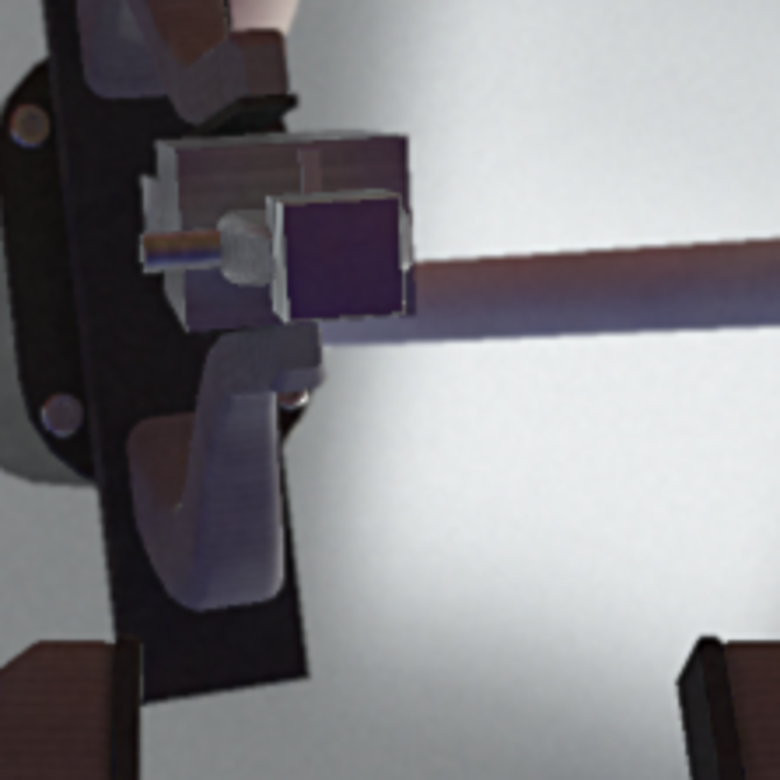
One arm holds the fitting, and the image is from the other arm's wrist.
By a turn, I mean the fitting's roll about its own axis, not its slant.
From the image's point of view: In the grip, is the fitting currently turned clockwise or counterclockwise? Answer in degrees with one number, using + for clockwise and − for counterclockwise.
3
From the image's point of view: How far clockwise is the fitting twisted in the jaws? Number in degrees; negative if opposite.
3
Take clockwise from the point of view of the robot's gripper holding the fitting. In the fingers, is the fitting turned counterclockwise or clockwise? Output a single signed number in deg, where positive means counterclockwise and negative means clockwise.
3
